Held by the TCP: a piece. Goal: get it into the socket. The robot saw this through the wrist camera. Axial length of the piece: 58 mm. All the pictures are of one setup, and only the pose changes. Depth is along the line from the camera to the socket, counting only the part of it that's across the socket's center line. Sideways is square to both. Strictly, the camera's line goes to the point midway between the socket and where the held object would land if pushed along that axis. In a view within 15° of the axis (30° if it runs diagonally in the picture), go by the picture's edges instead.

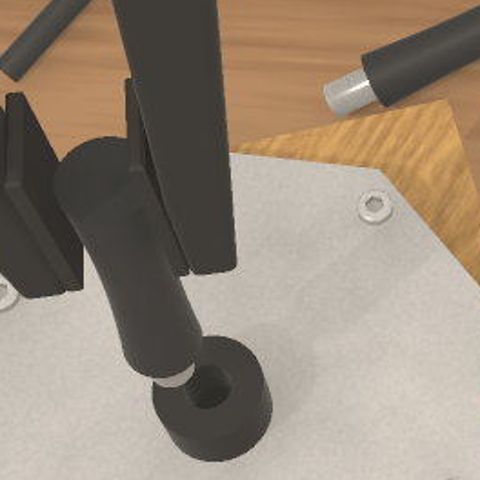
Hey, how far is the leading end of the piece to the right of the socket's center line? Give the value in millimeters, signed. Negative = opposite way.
-3.6
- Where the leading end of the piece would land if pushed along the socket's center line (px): (184, 391)

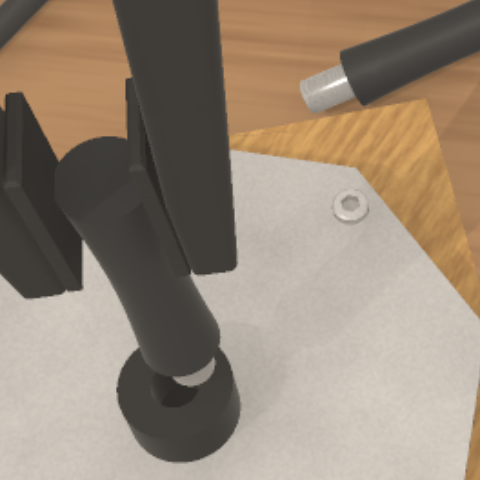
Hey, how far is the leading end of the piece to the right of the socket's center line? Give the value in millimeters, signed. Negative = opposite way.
+3.6
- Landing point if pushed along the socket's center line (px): (196, 376)

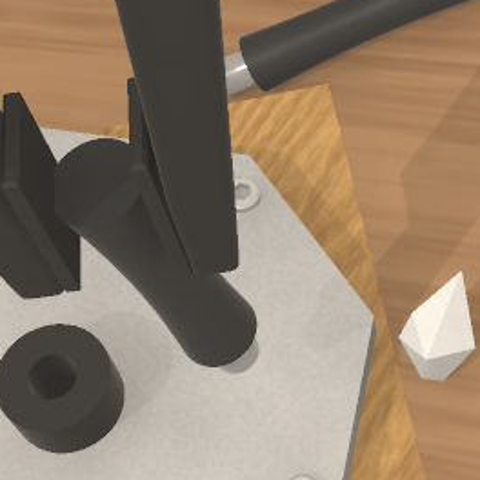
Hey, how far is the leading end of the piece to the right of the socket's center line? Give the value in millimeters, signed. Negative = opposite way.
+26.8
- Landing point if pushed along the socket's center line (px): (242, 366)

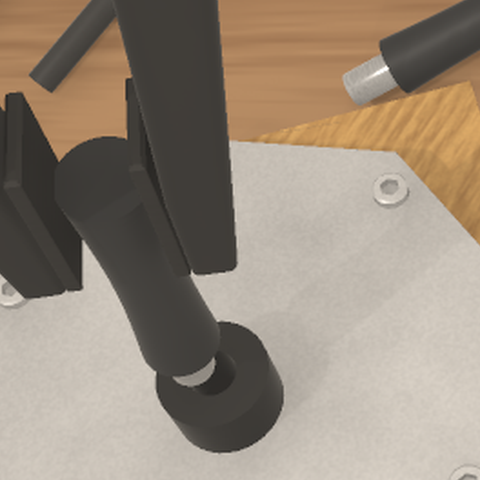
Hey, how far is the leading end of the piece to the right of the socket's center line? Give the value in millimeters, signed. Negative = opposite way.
-2.4
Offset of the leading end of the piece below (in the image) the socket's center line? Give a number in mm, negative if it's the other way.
-0.2
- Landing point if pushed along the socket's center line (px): (197, 372)

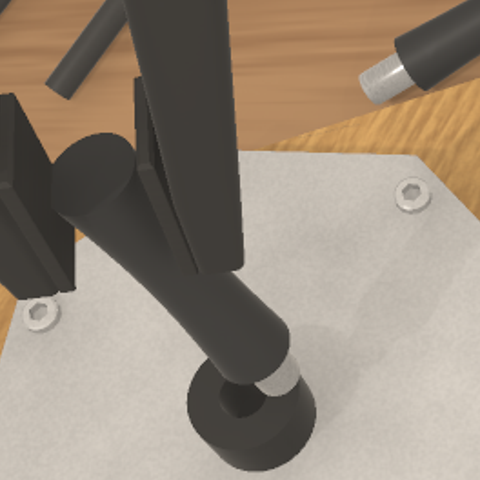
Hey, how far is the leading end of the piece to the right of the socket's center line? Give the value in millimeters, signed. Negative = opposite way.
+7.0
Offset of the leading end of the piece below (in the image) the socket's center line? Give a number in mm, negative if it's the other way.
-1.1
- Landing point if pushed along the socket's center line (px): (286, 385)

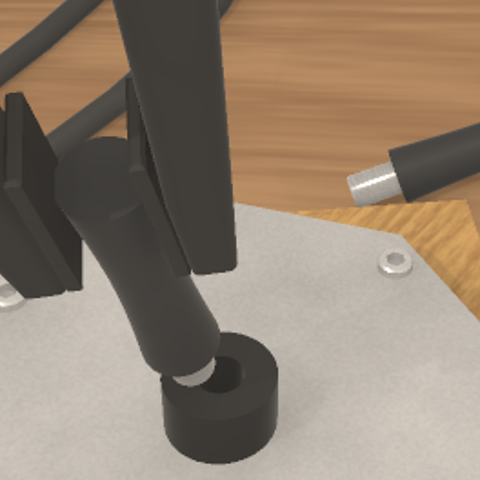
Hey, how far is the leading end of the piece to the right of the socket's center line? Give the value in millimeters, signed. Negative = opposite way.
-4.1
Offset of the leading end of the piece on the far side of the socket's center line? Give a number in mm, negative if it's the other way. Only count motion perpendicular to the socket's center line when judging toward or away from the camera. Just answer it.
+0.9
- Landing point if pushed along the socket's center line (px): (193, 372)

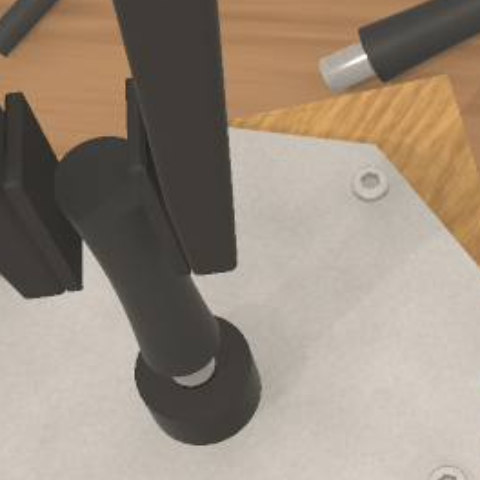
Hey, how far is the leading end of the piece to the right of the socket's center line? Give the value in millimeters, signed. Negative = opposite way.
0.0
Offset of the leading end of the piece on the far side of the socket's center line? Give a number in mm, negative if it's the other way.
0.0
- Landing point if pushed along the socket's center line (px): (193, 366)

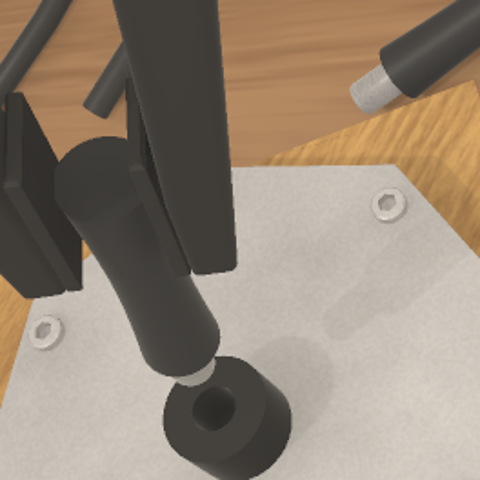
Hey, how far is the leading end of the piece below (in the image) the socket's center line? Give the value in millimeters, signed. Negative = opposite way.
-3.3
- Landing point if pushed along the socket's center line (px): (224, 390)
